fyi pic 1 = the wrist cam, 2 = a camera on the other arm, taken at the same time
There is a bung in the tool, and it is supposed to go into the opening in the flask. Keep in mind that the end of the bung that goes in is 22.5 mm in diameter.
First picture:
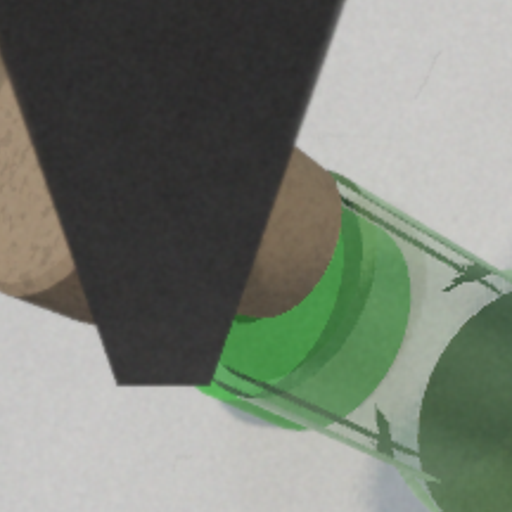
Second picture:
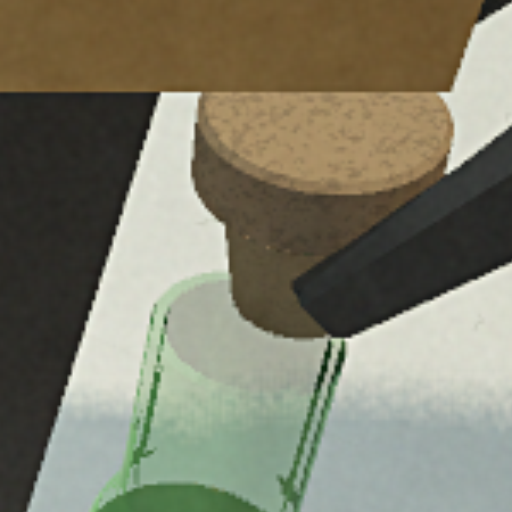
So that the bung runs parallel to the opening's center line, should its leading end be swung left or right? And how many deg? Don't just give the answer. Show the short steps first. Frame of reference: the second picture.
Leading end at (296, 295)
30 mm back along its center line: (324, 112)
If it were straight, that would be at (345, 110)
The difference has a component of 19.3 px left
At about 8.17 px/mm, that's 19.3 / 8.17 = 2.4 mm
Its tail end leans asin(2.4 / 30) = 5° that way, so its leading end points right
Answer: Left, 5 deg

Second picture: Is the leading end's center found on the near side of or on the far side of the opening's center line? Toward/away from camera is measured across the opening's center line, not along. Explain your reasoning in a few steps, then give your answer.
The second picture: leading end at (296, 295), opening at (248, 333)
The first picture: leading end at (282, 239), opening at (280, 281)
Let g be the gap along the axis, d the offset away from the second picture's camera, and s the offset to the right in the second picture
s ≈ 5.1 mm
In the second picture it looks 6.4 mm out along the axis: 0.77 g + 0.64 d - 0.01 s = 6.4
In the first picture it looks -4.1 mm across the axis (down is positive): -0.96 d - 0.28 s = -4.1
Solving: g = 6.1 mm, d = 2.8 mm
Answer: Far side

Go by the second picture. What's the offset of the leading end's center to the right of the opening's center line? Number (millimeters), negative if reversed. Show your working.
Leading end at (296, 295), opening at (248, 333)
Gap along the axis ≈ 6.1 mm
Pushed straight in, it lands at (287, 329)
Its miss has a component of 37.3 px right
Scale that way ≈ 7.33 px/mm
Offset = 37.3 / 7.33 = 5.1 mm
Answer: +5.1

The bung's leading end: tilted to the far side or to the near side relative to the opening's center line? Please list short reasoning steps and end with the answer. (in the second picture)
If it were straight, the bung would be seen about 52° from end-on
It's seen about 50° from end-on
Its tail end leans 52 - 50 = 2° to the near side, so its leading end points to the far side
Answer: Far side
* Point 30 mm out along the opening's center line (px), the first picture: (80, 176)
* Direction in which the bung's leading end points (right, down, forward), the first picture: [0.77, 0.33, 0.55]
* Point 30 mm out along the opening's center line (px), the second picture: (291, 153)
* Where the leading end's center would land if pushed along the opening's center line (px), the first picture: (320, 259)
